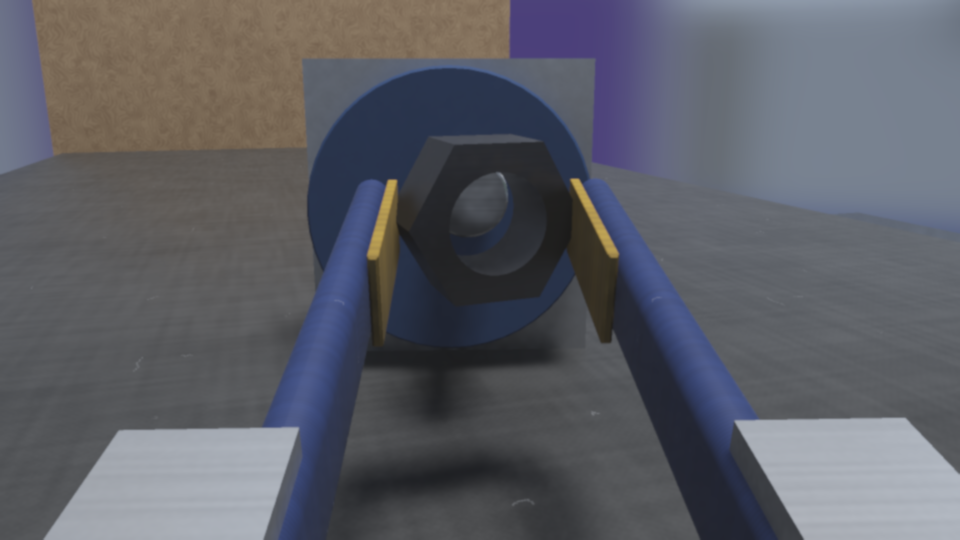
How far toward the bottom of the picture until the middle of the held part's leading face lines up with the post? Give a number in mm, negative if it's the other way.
0.0
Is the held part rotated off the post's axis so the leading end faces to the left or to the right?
left
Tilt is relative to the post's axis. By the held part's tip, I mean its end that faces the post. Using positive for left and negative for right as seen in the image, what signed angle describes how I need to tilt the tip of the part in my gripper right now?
-19°
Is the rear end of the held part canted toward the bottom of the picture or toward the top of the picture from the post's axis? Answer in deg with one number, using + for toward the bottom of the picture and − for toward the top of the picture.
2
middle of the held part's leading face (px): [469, 209]
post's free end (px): [468, 198]
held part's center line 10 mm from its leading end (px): [486, 218]
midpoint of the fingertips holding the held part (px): [483, 215]
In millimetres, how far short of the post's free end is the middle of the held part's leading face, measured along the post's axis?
Unclear from nearly end-on: probably 10 to 28 mm. A look from the side would help.
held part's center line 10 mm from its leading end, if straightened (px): [470, 217]
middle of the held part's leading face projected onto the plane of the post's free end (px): [468, 198]
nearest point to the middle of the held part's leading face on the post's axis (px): [469, 209]
